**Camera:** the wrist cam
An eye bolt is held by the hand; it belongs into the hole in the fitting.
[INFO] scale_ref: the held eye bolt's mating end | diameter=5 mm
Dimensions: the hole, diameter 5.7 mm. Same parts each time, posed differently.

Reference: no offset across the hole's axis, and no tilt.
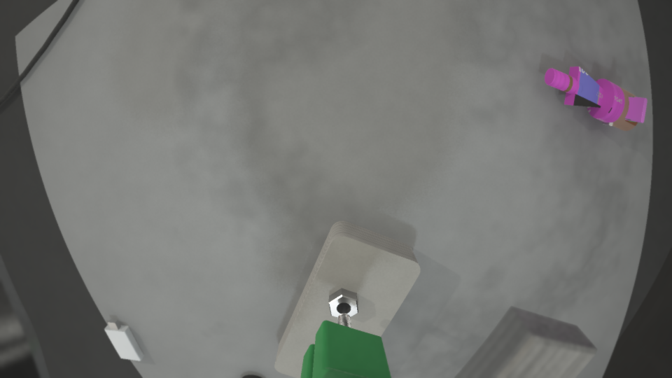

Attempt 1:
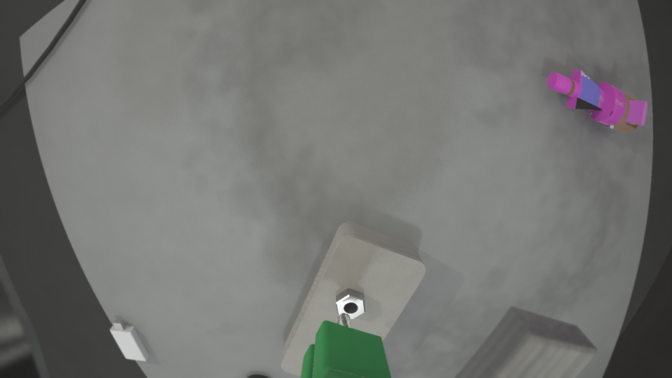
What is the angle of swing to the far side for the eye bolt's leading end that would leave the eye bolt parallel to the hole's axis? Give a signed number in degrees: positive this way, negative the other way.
1
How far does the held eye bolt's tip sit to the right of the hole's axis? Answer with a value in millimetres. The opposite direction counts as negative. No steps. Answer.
-3
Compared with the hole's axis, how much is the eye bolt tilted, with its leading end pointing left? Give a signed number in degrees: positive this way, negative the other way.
1
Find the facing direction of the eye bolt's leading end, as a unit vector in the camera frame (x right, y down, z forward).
[-0.01, -0.30, 0.95]
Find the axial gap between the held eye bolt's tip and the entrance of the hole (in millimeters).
8

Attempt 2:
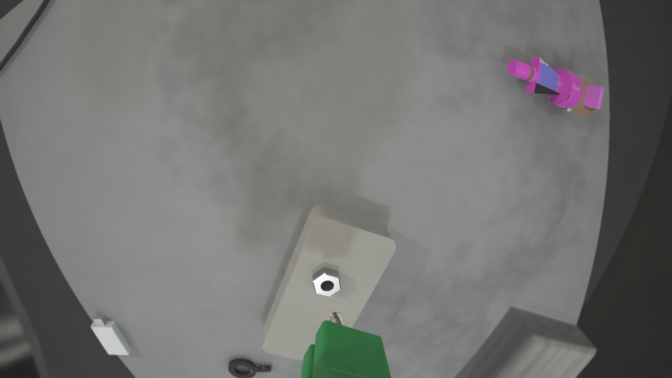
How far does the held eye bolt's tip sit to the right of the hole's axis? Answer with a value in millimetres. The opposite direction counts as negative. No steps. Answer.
1
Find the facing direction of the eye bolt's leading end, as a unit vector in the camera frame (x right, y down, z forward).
[-0.20, -0.34, 0.92]
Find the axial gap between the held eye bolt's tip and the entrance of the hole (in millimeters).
18
